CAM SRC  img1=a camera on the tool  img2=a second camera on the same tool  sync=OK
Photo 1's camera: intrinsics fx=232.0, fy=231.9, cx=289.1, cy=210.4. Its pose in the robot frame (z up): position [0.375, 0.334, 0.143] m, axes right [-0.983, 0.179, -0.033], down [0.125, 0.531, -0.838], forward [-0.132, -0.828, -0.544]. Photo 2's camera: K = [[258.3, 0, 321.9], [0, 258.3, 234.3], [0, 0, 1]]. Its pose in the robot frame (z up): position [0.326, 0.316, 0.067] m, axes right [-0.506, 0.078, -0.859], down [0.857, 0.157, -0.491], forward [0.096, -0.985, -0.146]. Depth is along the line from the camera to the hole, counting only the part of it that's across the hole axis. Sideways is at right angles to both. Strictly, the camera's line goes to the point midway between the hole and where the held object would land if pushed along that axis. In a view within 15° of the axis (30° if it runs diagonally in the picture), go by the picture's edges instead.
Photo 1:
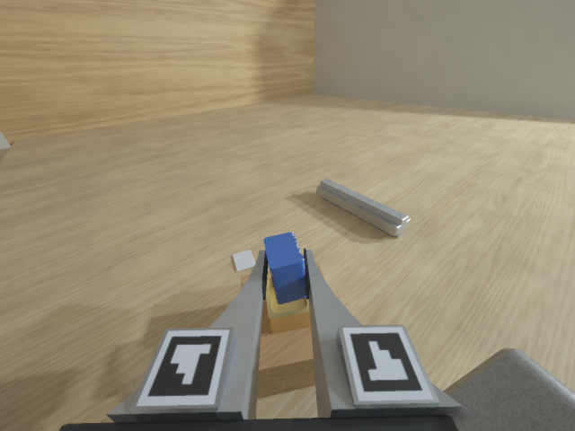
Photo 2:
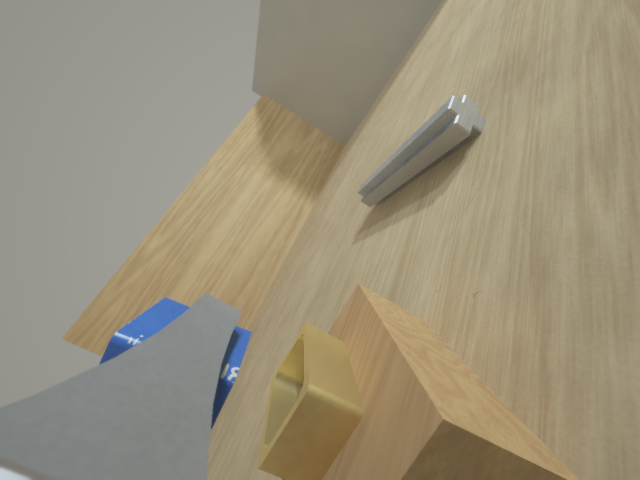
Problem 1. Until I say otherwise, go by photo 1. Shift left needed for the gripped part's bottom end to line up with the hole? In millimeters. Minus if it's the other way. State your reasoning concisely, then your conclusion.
Leading end at [288, 283], hole at [286, 291]
Gap along the axis ≈ 12.5 mm
Pushed straight in, it lands at [289, 301]
Its miss has a component of 1.9 px right
Scale that way ≈ 2.08 px/mm
Offset = 1.9 / 2.08 = 0.9 mm
So: 0.9

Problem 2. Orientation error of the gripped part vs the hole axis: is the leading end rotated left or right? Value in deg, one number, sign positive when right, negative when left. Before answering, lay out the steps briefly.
Leading end at [288, 283]
20 mm back along its center line: [282, 250]
If it were straight, that would be at [286, 250]
The difference has a component of 3.6 px left
At about 2.54 px/mm, that's 3.6 / 2.54 = 1.4 mm
Its tail end leans asin(1.4 / 20) = 4° that way, so its leading end points right
So: 4

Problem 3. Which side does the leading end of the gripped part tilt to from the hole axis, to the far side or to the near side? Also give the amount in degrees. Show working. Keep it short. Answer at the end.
If it were straight, the gripped part would be seen about 40° from end-on
It's seen about 39° from end-on
Its tail end leans 40 - 39 = 1° to the near side, so its leading end points to the far side
So: Far side, 1 degree

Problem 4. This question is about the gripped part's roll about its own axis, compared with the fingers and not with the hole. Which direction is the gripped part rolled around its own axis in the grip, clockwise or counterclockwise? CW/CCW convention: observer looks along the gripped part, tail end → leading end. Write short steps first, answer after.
Across its leading end, its midline runs from [273, 287] to [302, 280]
Square in the fingers, that would run from [273, 285] to [303, 282]
So it's rolled about 12° counterclockwise
So: Counterclockwise

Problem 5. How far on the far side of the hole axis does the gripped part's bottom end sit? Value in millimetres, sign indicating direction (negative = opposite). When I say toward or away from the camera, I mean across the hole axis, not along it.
-5.8

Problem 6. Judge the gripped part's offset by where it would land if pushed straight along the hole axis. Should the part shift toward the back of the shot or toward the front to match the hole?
Toward the back

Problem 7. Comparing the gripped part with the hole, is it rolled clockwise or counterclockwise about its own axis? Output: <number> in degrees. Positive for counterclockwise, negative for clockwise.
2
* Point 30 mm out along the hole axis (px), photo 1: [283, 245]
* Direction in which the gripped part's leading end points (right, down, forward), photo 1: [0.10, 0.83, 0.55]
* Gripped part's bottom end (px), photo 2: [232, 377]
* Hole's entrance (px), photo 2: [286, 382]
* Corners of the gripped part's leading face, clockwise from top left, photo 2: [252, 329], [235, 380], [204, 444], [230, 376]
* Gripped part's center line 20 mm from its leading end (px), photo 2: [137, 342]
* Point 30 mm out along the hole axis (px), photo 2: [167, 327]
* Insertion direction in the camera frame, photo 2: [0.86, 0.49, 0.15]
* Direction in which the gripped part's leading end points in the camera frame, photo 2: [0.89, 0.43, 0.14]
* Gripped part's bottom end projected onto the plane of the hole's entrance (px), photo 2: [285, 401]

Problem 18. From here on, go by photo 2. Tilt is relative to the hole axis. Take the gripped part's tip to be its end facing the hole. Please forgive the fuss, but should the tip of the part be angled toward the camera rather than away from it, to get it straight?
No

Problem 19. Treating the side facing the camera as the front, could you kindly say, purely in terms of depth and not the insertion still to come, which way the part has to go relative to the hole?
Toward the back

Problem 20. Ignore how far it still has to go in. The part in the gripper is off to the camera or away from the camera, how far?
To the camera, 4.8 mm.

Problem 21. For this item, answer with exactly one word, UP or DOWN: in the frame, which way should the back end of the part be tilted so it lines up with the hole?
UP
